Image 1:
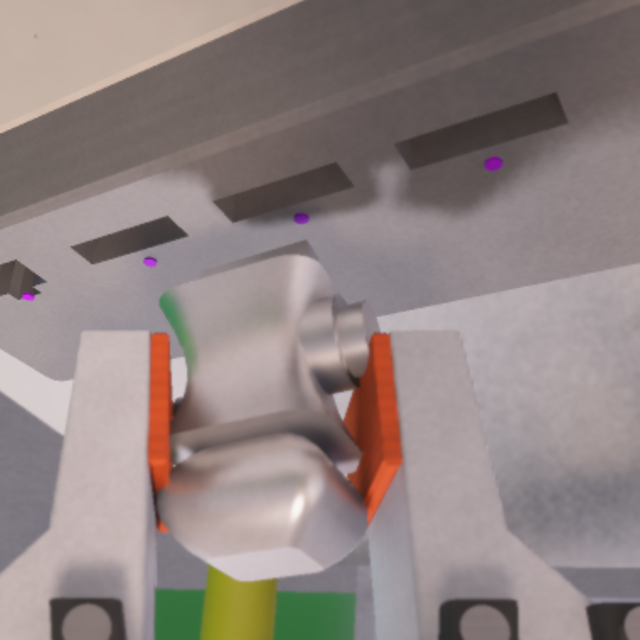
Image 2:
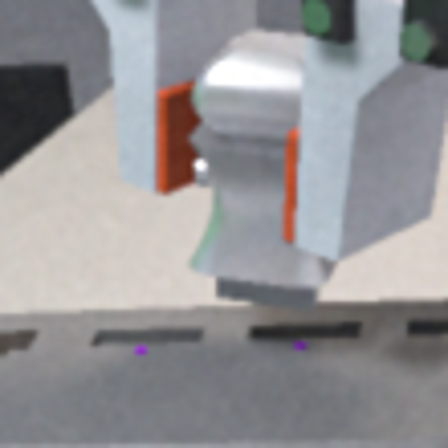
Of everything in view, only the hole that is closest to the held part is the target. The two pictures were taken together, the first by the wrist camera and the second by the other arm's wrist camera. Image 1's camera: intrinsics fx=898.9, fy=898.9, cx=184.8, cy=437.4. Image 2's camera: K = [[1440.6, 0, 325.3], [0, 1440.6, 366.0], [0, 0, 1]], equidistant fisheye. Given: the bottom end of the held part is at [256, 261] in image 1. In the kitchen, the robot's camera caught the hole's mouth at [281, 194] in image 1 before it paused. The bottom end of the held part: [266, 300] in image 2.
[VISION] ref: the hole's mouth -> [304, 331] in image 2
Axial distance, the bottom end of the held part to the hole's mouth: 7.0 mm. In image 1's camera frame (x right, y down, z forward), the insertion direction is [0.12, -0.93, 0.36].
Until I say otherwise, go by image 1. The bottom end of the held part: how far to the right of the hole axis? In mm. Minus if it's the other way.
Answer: -2
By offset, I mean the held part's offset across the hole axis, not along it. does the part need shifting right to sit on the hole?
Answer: yes
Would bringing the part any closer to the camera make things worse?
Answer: No
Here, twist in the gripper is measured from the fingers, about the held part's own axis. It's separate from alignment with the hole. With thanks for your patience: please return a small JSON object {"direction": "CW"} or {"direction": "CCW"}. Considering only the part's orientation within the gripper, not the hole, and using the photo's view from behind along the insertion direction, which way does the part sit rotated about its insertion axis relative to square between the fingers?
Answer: {"direction": "CCW"}
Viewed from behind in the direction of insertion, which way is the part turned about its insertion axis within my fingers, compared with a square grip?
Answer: Anticlockwise
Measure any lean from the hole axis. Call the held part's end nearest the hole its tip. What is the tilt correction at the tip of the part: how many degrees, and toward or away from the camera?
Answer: 3° toward the camera
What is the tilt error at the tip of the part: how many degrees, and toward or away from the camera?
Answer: 3° away from the camera
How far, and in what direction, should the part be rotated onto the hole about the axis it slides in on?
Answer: 7 degrees counterclockwise
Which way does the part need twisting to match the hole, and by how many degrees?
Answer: Counterclockwise, 7°
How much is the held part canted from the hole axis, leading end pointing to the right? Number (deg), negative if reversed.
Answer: -6
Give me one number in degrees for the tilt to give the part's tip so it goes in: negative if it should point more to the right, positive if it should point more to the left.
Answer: -6°
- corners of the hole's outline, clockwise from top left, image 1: [211, 201], [336, 161], [355, 186], [233, 223]
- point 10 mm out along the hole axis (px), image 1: [275, 261]
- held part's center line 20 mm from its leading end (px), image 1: [260, 397]
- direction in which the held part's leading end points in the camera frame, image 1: [0.01, -0.91, 0.42]
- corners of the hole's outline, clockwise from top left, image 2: [249, 325], [362, 322], [359, 337], [245, 340]
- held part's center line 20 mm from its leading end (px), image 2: [270, 179]
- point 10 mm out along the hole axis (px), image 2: [298, 273]
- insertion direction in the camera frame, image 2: [0.08, 0.88, 0.47]
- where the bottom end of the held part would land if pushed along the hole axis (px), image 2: [271, 341]
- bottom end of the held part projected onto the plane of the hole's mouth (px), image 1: [261, 217]
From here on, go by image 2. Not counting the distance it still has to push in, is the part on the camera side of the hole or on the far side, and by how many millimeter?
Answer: On the camera side, 2 mm.
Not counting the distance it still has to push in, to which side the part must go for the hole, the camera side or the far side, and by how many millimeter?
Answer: To the far side, 2 mm.
